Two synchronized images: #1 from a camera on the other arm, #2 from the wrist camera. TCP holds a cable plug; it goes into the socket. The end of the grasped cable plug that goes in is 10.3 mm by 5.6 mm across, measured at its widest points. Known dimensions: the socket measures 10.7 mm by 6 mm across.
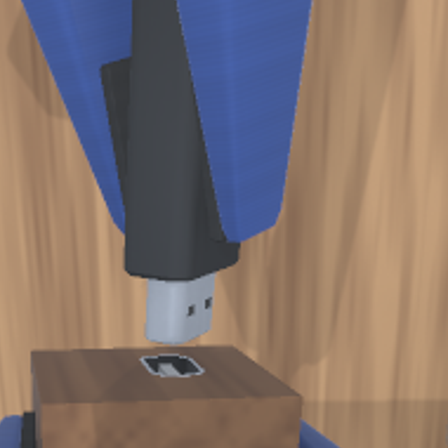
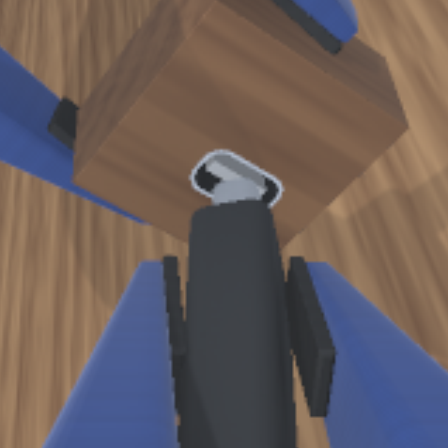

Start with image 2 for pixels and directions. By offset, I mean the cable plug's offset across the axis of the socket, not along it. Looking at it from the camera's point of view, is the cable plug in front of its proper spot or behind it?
behind
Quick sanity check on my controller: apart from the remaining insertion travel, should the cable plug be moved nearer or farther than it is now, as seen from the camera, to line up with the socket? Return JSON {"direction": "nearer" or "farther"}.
{"direction": "nearer"}
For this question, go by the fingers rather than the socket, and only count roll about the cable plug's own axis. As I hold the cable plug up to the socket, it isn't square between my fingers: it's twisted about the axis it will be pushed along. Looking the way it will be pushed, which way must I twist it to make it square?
Clockwise
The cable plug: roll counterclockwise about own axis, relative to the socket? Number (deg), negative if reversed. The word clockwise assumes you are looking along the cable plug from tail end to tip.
-41
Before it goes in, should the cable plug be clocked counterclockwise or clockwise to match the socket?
counterclockwise
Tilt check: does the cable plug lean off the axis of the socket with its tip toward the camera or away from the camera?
Away
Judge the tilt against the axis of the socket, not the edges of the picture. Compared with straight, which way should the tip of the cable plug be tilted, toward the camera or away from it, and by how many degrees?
Toward the camera, 3°
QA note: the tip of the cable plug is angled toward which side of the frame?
Right
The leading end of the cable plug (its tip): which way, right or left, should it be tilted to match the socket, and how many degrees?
Left, 4°
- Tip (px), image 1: (178, 334)
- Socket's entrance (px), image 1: (171, 365)
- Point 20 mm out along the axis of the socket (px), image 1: (176, 203)
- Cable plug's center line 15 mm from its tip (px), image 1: (186, 214)
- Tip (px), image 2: (240, 212)
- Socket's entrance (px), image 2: (236, 184)
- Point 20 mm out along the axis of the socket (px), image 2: (250, 296)
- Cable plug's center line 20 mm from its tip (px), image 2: (241, 324)
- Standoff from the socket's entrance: 3.8 mm
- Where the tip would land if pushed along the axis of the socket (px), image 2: (238, 193)
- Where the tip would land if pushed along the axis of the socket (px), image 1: (177, 363)
